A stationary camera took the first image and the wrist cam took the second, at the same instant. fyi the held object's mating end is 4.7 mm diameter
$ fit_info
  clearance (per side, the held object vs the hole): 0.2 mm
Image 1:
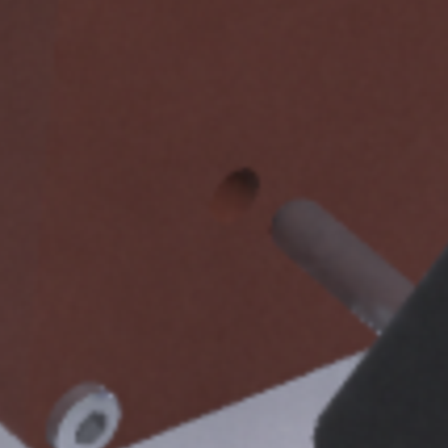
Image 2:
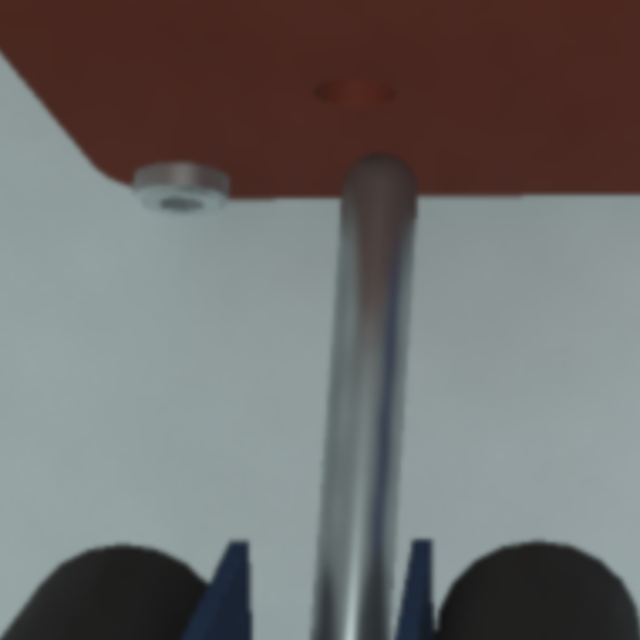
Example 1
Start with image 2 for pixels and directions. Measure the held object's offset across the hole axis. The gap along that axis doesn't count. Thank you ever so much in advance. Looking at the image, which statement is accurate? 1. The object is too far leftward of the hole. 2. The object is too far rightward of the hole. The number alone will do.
2
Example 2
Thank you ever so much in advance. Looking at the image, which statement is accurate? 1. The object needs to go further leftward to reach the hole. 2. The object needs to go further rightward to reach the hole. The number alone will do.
1
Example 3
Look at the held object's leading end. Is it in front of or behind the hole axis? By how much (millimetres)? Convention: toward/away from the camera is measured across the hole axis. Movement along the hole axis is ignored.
in front, 0.2 mm
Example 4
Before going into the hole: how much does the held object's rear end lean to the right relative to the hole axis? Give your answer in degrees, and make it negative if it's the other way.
-3
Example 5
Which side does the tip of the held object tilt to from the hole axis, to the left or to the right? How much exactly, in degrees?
right, 3°
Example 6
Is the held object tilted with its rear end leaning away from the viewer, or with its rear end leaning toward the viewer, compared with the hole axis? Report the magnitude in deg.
away, 1°
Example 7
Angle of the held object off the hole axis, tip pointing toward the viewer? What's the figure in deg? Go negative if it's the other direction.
+1
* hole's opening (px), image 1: x=234, y=195
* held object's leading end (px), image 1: x=283, y=213
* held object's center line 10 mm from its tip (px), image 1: x=359, y=278
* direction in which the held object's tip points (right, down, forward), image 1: [-0.51, -0.60, 0.62]
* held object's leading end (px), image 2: x=382, y=155
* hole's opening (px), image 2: x=354, y=93
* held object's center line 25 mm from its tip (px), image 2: x=355, y=564
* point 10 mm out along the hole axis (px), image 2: x=351, y=250
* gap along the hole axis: 4.0 mm
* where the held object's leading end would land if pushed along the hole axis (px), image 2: x=383, y=93
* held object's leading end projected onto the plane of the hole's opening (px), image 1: x=251, y=190
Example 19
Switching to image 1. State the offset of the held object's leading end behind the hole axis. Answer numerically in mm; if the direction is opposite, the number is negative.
+1.3
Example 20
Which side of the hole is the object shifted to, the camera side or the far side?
The far side, 1.3 mm.
